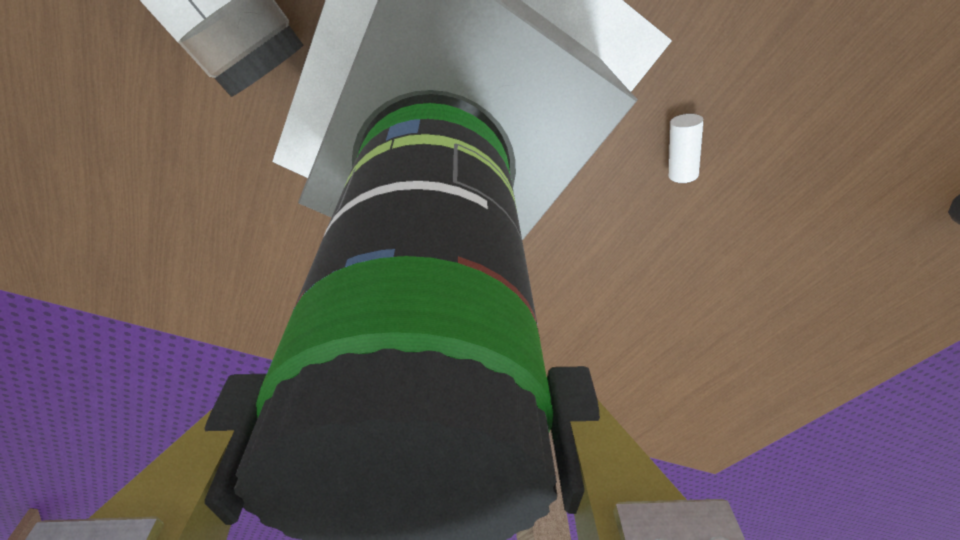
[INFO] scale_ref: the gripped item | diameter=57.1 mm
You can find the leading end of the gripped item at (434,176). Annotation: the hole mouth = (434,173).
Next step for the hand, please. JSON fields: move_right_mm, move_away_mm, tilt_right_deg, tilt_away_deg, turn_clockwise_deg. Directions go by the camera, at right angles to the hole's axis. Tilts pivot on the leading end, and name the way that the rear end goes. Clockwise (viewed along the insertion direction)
{"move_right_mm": 0.0, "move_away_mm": 0.0, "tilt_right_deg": 0, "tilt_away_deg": 0, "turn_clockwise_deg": 0}
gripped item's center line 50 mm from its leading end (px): (426,258)
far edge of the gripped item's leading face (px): (428,232)
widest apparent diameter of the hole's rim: 154 px
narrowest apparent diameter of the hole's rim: 137 px
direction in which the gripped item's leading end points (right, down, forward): [-0.03, -0.64, 0.77]
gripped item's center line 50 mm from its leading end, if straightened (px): (426,258)
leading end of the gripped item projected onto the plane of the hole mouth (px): (434,173)
